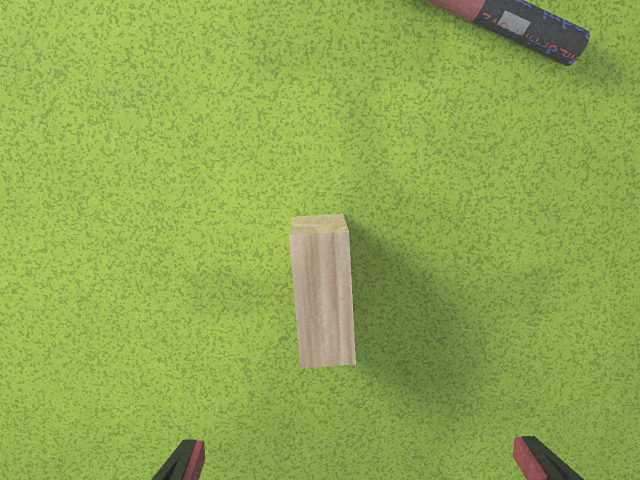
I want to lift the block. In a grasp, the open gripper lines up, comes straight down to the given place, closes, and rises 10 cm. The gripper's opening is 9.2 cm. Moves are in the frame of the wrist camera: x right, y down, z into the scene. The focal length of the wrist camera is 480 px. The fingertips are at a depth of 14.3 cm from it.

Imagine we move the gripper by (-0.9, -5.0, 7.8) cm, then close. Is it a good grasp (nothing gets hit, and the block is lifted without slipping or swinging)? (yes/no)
yes

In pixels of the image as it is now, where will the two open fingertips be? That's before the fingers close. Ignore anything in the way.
(226, 266) and (425, 265)

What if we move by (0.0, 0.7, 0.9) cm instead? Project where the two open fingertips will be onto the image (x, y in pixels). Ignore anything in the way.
(211, 458) and (501, 455)
